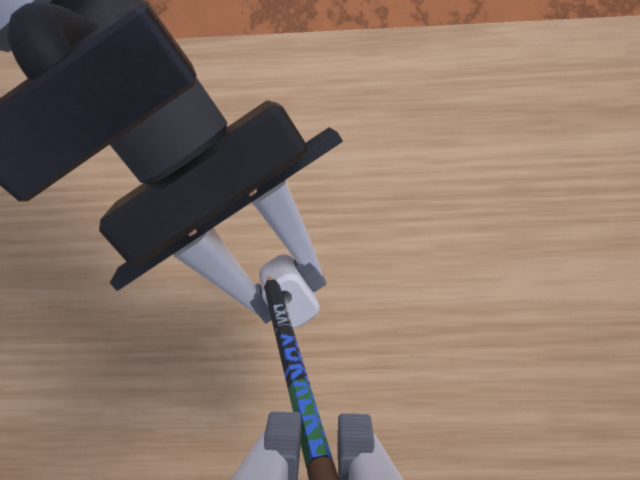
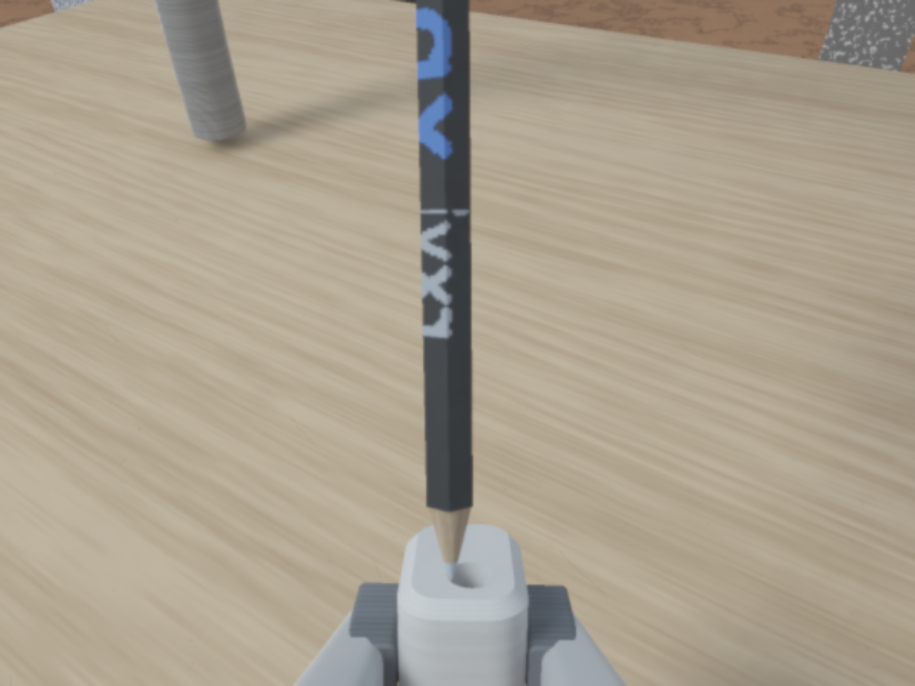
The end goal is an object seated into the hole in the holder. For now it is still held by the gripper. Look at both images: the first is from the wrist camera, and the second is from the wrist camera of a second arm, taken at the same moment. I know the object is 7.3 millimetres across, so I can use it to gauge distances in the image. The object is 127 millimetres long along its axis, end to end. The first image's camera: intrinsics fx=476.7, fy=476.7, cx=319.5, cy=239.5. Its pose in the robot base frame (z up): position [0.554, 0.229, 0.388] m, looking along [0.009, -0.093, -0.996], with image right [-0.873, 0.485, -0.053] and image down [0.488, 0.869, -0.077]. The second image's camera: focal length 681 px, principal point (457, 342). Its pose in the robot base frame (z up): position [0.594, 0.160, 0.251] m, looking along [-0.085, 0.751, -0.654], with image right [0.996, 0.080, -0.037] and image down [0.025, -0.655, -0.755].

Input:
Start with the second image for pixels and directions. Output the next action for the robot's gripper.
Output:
Shift the object 3 mm to the right and 20 mm away from the viewer. Then guide it straight in.
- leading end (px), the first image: (268, 275)
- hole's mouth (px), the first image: (283, 297)
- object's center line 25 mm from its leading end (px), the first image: (275, 299)
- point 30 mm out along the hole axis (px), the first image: (291, 328)
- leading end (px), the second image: (451, 578)
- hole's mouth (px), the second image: (471, 574)
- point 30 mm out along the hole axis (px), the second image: (473, 407)
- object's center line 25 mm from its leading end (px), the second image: (448, 406)
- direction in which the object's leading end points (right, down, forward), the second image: [0.01, 0.98, 0.19]
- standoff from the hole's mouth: 11 mm
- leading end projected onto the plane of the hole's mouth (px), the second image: (450, 650)
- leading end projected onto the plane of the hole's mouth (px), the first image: (266, 265)
